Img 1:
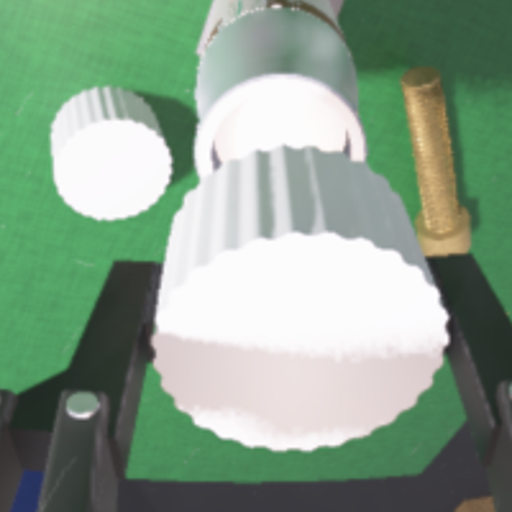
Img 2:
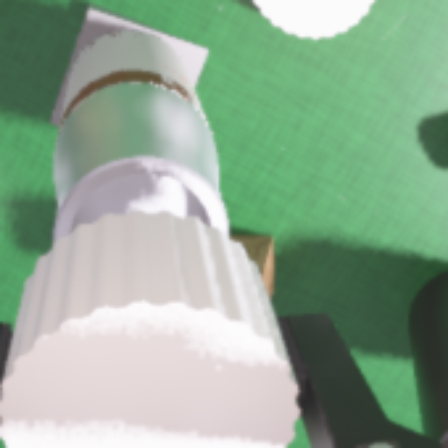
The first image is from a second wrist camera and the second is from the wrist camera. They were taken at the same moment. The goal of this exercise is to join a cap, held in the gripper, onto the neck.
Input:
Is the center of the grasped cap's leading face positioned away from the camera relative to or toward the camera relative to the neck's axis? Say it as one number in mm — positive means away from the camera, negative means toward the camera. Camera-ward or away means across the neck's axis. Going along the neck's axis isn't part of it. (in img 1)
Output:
2.7
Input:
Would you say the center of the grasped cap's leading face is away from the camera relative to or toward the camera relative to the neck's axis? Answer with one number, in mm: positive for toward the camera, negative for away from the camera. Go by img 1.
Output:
-2.7
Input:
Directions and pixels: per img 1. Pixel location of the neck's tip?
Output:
[281, 157]
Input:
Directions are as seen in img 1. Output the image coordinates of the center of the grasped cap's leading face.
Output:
[291, 252]
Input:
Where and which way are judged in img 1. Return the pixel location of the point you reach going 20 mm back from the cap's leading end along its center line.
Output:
[297, 314]
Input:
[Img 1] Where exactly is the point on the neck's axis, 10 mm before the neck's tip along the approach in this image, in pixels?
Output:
[282, 175]
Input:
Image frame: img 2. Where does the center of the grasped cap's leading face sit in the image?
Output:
[144, 320]
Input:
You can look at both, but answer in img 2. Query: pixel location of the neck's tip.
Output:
[141, 239]
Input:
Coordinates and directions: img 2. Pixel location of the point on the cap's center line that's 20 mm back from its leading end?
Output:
[147, 384]
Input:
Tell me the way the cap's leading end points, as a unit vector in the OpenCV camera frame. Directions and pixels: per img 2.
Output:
[0.03, -0.30, 0.95]
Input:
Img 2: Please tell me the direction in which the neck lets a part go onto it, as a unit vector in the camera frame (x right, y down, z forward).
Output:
[0.01, -0.31, 0.95]
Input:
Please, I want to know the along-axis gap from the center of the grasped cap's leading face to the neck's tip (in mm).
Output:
38.8
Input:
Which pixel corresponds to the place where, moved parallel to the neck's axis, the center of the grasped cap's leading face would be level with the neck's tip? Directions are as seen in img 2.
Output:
[137, 230]
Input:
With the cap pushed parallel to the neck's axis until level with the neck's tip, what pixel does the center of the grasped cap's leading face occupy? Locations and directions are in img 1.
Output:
[285, 166]
